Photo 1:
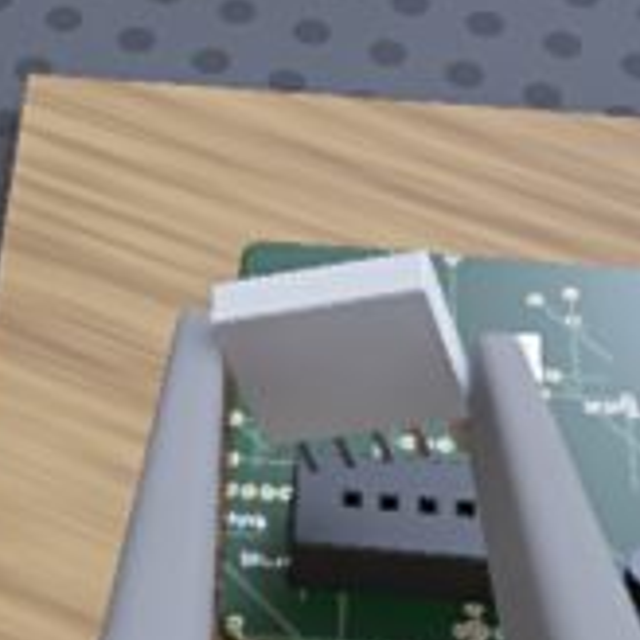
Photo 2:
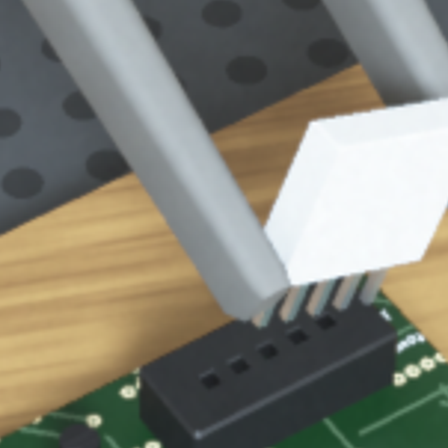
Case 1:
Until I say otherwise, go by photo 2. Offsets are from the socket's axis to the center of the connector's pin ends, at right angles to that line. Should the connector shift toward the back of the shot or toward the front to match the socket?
Toward the front
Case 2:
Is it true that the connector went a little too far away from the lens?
Yes
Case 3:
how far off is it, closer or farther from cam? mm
farther, 1.2 mm
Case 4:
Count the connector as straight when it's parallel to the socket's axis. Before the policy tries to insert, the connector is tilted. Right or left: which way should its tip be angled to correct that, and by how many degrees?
Right, 18 degrees
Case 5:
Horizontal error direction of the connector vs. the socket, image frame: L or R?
R
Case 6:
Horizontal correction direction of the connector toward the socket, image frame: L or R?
L
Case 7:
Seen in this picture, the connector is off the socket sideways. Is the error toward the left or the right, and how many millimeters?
Toward the right, 4.3 mm
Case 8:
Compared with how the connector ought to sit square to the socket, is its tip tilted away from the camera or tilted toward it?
Toward it
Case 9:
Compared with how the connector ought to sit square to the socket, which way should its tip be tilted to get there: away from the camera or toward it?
Away from the camera
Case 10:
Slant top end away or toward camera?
toward
